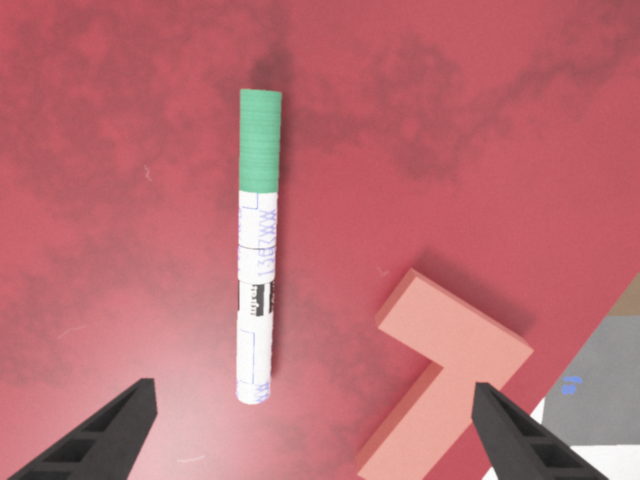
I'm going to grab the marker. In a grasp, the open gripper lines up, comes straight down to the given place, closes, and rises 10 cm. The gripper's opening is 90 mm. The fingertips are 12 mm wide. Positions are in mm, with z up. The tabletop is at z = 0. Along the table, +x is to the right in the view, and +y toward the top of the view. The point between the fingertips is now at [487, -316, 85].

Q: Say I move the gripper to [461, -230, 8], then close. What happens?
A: It's held firmly, and lifts cleanly.

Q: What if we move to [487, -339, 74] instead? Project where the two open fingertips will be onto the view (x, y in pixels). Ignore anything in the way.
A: [176, 434] and [453, 437]

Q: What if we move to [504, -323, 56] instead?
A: [235, 361] and [490, 364]

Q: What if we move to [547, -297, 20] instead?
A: [352, 258] and [568, 261]

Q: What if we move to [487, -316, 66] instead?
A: [177, 359] and [453, 363]
